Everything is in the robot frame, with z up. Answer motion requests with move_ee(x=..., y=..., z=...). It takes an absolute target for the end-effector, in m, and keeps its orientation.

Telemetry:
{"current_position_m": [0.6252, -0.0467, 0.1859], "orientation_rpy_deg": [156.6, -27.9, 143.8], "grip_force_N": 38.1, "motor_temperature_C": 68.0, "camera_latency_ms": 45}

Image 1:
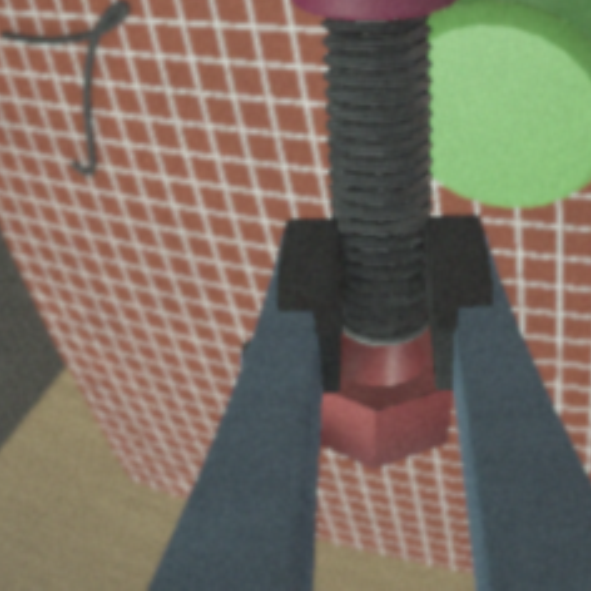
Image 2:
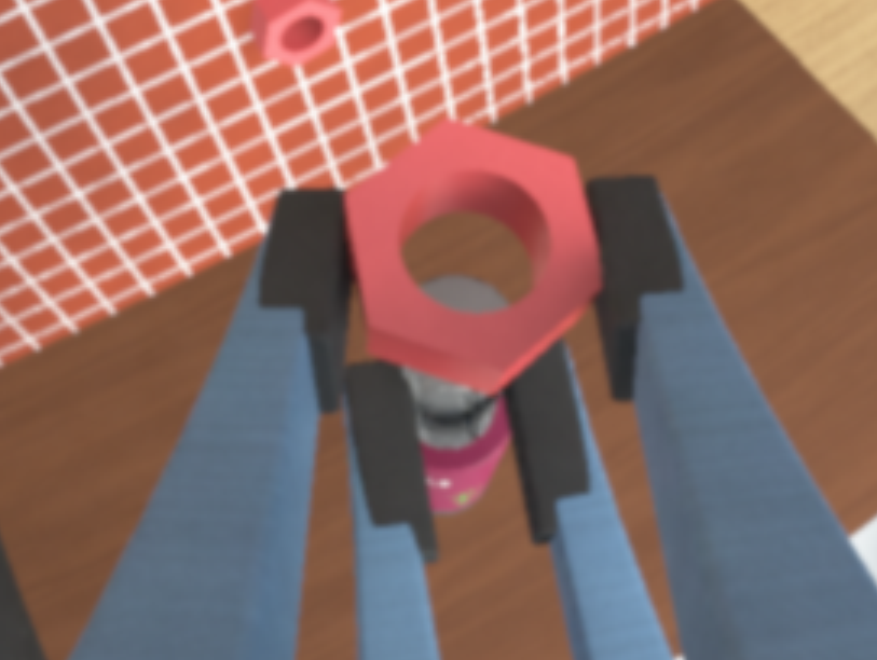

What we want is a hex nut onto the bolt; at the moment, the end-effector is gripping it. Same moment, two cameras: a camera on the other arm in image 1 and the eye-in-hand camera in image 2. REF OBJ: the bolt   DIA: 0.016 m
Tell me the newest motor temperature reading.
68.0 C

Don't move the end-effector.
move_ee(x=0.6252, y=-0.0467, z=0.1859)
